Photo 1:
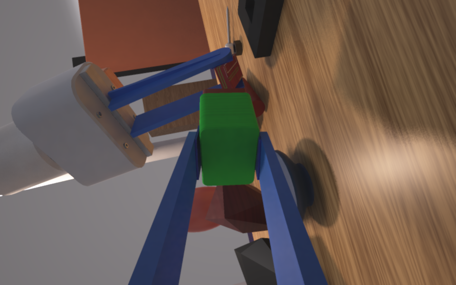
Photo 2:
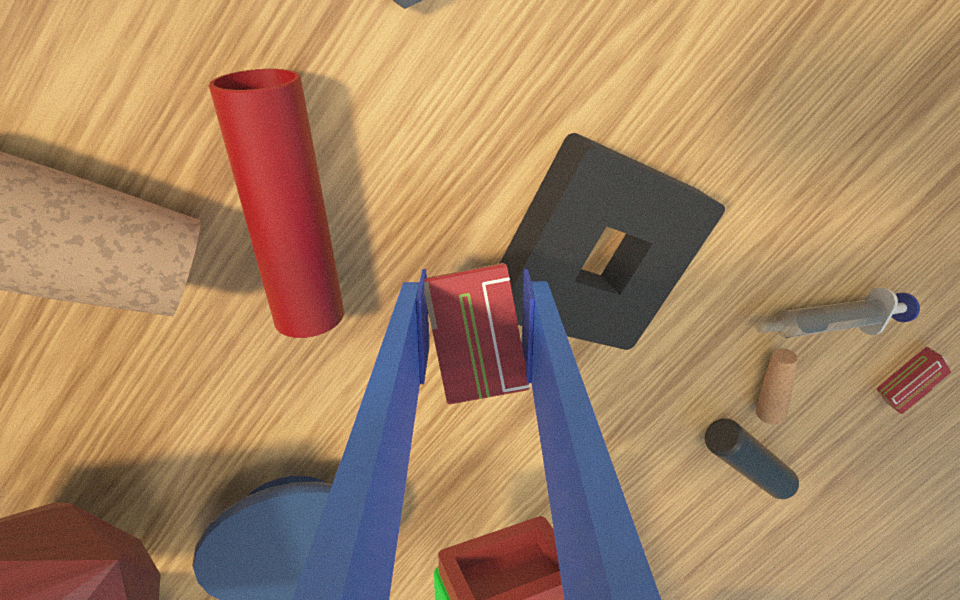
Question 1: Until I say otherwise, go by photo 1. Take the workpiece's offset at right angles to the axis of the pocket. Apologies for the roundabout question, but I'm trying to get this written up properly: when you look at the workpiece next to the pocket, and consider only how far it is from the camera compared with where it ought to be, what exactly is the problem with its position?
It's too far from the camera

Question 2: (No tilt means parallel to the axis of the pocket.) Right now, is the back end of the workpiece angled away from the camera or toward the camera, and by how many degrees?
Away from the camera, 5 degrees

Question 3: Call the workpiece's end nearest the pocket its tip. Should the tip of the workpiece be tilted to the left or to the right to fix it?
The tip should be tilted to the right.

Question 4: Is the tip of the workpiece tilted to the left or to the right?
The tip is tilted to the left.

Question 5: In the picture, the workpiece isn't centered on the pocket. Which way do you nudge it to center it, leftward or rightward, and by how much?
Leftward, 2.4 mm

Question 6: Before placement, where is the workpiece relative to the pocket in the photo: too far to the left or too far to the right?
It's too far to the right.

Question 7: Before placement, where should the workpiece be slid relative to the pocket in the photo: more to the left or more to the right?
It should be slid more to the left.
